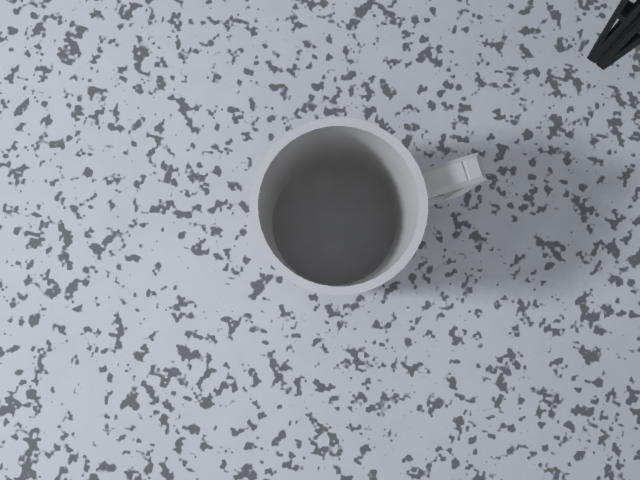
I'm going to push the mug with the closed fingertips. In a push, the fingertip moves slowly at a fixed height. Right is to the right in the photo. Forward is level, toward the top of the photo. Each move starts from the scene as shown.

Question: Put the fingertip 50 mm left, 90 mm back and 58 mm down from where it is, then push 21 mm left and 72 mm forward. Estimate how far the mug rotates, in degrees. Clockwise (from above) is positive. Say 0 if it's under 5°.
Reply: -43

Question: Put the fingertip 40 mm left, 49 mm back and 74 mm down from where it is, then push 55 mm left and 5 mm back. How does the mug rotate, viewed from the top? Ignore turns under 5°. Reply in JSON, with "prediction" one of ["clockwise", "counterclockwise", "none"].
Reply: {"prediction": "counterclockwise"}

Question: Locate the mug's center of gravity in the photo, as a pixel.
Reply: (348, 213)

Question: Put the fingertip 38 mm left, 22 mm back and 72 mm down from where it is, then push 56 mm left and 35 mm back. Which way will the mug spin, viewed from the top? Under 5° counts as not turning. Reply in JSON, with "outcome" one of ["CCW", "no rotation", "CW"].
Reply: {"outcome": "no rotation"}

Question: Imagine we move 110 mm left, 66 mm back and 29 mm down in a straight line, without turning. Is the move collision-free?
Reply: No
